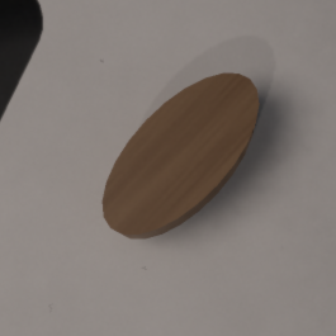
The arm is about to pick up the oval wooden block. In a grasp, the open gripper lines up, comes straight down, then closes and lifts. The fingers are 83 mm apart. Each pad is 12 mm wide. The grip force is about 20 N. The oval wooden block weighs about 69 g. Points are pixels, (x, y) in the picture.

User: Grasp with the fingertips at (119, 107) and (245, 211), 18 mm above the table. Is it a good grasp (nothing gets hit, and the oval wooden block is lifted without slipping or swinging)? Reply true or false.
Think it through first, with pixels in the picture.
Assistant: Way in: clear.
The fingers overlap it by 13 mm from their tips.
Width at the pads: 46 mm
Once gripped, the pads press on it head-on.
Weight: about 69 g
Center of mass: (183, 158), 1 mm horizontally from the middle of where it's gripped
The pads can hold that.
Answer: true
